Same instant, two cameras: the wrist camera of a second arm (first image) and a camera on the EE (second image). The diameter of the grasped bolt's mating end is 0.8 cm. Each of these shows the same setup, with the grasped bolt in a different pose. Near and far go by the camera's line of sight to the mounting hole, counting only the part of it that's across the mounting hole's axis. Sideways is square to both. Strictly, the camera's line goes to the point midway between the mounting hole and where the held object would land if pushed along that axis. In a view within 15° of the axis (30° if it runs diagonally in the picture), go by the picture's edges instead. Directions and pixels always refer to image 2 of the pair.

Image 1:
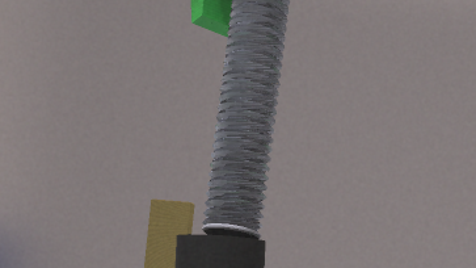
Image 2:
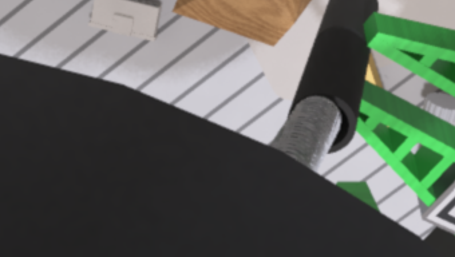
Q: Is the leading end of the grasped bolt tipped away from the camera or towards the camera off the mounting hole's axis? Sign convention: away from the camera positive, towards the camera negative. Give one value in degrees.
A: 5.4
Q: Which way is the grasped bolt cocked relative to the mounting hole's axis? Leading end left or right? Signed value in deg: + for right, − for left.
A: 5.8
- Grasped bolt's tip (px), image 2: [317, 117]

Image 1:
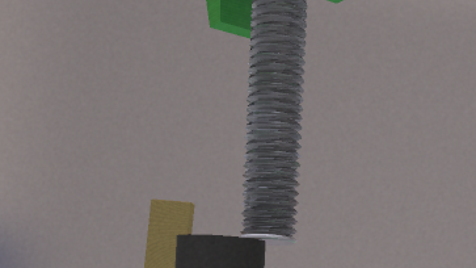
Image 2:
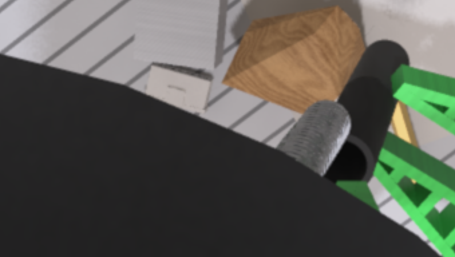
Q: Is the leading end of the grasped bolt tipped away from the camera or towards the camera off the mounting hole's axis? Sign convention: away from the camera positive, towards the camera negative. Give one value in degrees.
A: 0.2
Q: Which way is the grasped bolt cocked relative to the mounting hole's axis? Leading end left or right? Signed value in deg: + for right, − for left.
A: 2.5
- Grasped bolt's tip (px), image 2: [327, 121]

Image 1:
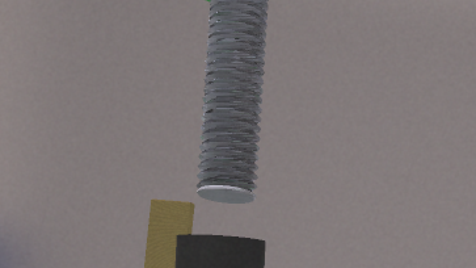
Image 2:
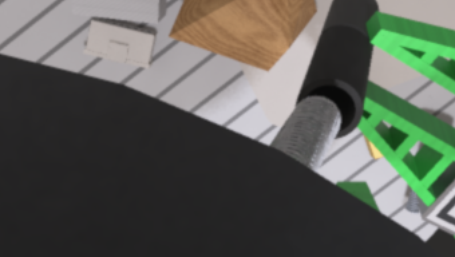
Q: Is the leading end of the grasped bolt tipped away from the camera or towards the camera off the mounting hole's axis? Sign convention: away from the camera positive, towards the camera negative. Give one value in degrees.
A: 2.0
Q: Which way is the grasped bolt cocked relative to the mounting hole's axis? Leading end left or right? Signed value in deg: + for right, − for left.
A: 5.8
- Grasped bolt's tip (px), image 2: [317, 117]

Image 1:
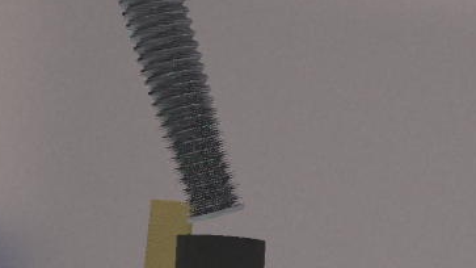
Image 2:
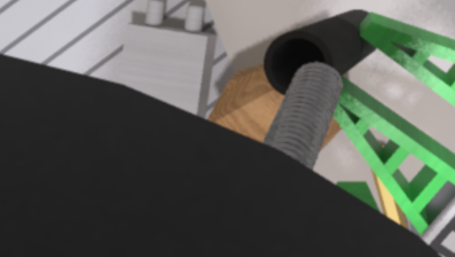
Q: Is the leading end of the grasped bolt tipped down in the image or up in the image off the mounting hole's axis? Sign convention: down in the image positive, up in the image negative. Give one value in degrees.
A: -20.8
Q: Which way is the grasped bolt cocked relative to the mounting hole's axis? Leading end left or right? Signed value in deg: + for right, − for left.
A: 1.1
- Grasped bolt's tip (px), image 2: [318, 82]

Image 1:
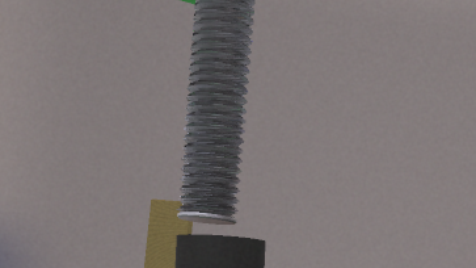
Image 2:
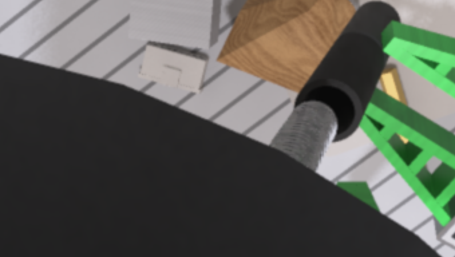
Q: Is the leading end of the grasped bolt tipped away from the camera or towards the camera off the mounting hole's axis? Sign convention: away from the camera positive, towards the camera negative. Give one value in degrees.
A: 2.0
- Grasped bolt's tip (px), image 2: [313, 122]

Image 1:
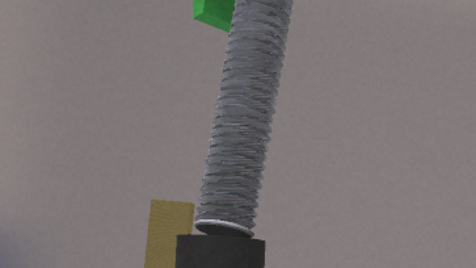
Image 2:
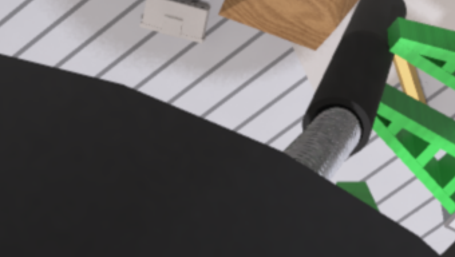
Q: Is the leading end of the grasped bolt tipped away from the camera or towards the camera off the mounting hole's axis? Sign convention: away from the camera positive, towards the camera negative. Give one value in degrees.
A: 7.5
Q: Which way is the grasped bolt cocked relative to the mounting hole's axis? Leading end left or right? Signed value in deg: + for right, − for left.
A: 7.7
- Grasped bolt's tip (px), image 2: [337, 129]
